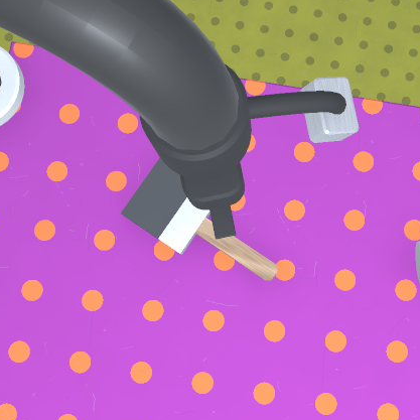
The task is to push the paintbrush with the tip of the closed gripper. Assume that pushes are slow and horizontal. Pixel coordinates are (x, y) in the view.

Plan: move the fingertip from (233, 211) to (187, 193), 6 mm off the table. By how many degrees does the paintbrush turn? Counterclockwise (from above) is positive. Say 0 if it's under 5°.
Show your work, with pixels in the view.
In the view, it goes mostly left.
The center of mass is at (191, 219).
The push's line passes above the center of mass.
Pushing left, above the center of mass, turns it counterclockwise.
Answer: 24
